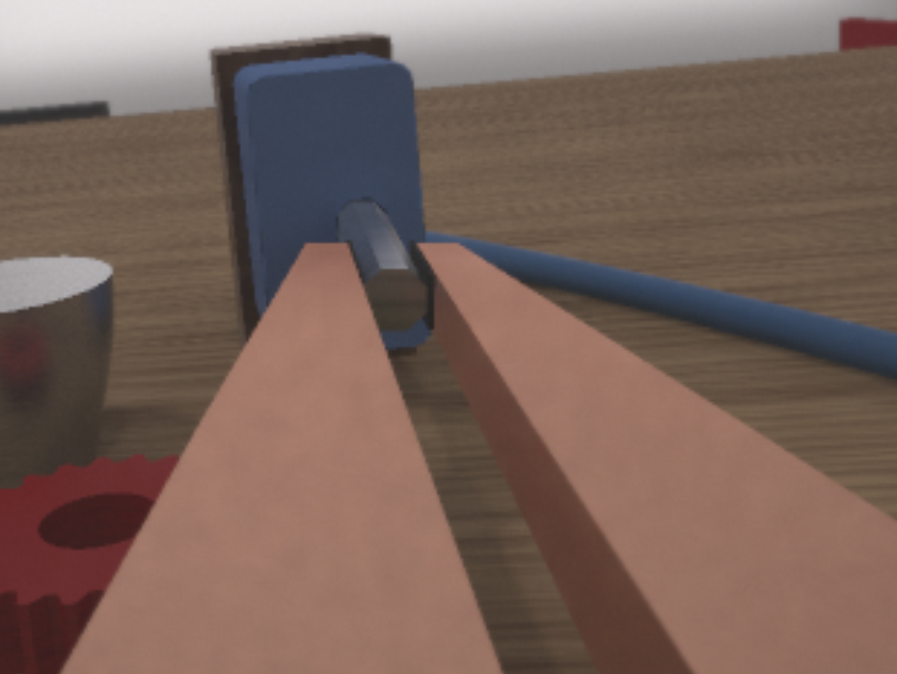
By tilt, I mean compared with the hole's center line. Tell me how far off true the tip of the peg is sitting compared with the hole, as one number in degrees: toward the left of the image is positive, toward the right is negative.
-5°
